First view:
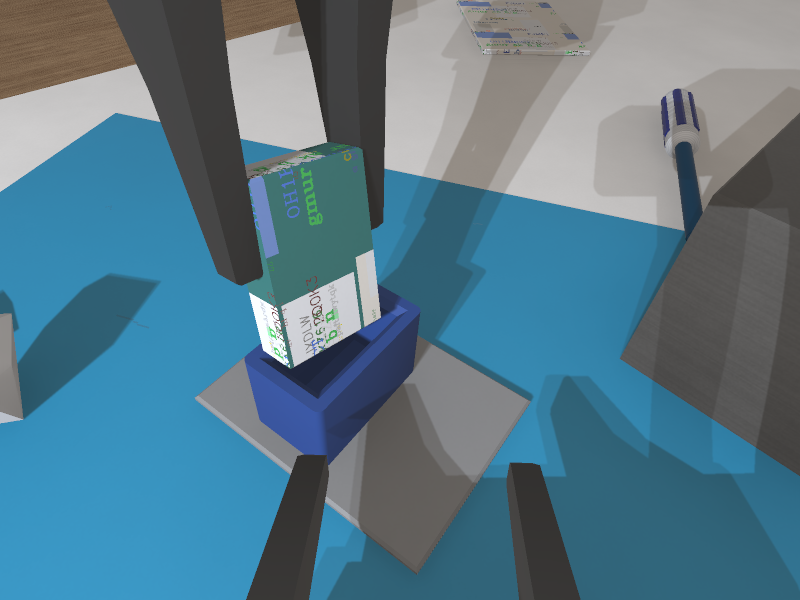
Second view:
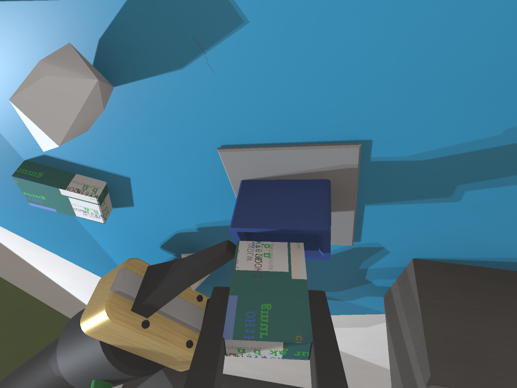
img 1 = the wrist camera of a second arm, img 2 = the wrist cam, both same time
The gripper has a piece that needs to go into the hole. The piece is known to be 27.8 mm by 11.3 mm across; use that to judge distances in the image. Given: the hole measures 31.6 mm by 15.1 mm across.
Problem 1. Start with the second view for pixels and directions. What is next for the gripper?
Swing the piece's tail end 5 degrees left and 17 degrees away from the camera, pivoting on its tip. Turn it 9 degrees counterclockwise, as seen from its tail end. Shift the piece 4.4 mm right. Then slide it straight in.
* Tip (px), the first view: (324, 335)
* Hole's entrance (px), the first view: (337, 333)
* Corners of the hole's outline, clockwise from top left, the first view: (270, 356), (353, 286), (397, 311), (317, 389)
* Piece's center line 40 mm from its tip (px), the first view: (296, 176)
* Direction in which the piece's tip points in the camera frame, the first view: [0.08, 0.87, 0.49]
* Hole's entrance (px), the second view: (280, 244)
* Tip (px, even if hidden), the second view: (269, 250)
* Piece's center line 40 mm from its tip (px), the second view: (267, 339)
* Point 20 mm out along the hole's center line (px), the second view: (275, 289)
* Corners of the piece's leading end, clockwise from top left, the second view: (238, 240), (301, 242), (300, 259), (239, 257)
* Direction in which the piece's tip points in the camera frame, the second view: [0.05, -0.58, 0.81]
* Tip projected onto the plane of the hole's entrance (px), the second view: (270, 244)
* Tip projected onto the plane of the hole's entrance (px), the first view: (325, 343)
